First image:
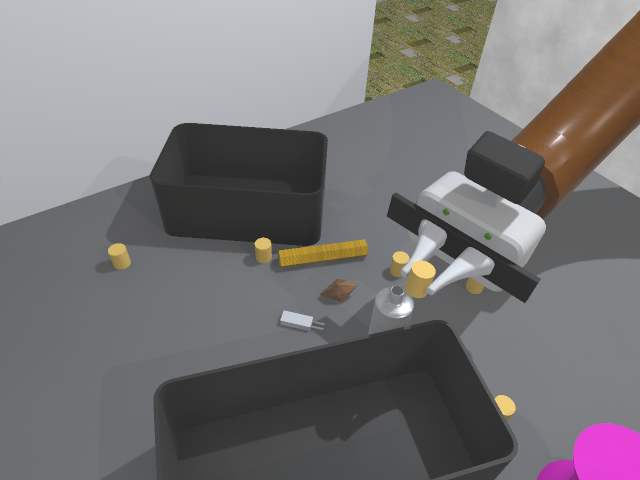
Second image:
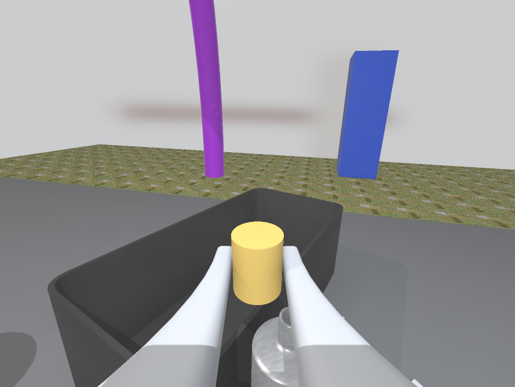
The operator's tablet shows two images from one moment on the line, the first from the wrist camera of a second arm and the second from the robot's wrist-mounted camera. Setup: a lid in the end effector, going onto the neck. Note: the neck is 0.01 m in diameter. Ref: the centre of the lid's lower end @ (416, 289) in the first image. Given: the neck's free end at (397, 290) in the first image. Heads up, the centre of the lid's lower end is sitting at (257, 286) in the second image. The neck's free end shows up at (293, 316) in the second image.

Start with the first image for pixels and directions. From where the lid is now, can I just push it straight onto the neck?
No. Swing the lid's top 3° left and 3° closer to the camera, pivoting on its leading end. Shift the lid 12.0 mm left and 4.8 mm farther from the camera. Then guide it straight on.
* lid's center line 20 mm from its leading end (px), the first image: (423, 269)
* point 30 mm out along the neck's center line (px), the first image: (404, 262)
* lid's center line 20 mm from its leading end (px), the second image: (257, 234)
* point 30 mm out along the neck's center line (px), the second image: (300, 240)
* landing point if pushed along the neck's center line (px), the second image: (256, 316)
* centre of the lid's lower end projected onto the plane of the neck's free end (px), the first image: (412, 300)
